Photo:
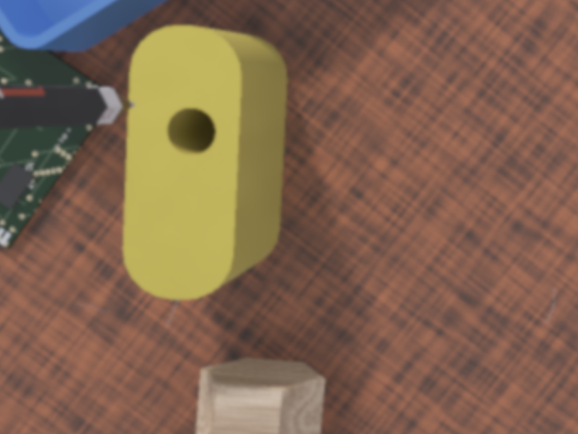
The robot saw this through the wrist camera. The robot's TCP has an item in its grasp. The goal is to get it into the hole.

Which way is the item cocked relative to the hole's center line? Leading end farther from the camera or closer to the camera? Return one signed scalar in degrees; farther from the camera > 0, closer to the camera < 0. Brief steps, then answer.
If it were straight, the item would be seen about 20° from end-on
It's seen about 23° from end-on
Its rear end leans 23 - 20 = 3° farther from the camera, so its leading end points closer to the camera
Answer: -3
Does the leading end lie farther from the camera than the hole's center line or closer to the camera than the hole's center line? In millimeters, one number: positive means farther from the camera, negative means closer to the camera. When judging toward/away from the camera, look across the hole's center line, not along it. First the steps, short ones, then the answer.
Leading end at (133, 104), hole at (191, 131)
Gap along the axis ≈ 30.8 mm
Pushed straight in, it lands at (181, 101)
Its miss has a component of 6.0 px farther from the camera
Scale that way ≈ 4.42 px/mm
Offset = 6.0 / 4.42 = 1.4 mm
Answer: +1.4
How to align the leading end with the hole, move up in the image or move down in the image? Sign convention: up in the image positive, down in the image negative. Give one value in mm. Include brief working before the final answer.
Leading end at (133, 104), hole at (191, 131)
Gap along the axis ≈ 30.8 mm
Pushed straight in, it lands at (181, 101)
Its miss has a component of 30.2 px up in the image
Scale that way ≈ 4.31 px/mm
Offset = 30.2 / 4.31 = 7.0 mm
Answer: -7.0
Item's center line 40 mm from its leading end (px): (33, 106)
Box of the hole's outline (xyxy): [167, 107, 215, 154]
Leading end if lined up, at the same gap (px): (144, 137)
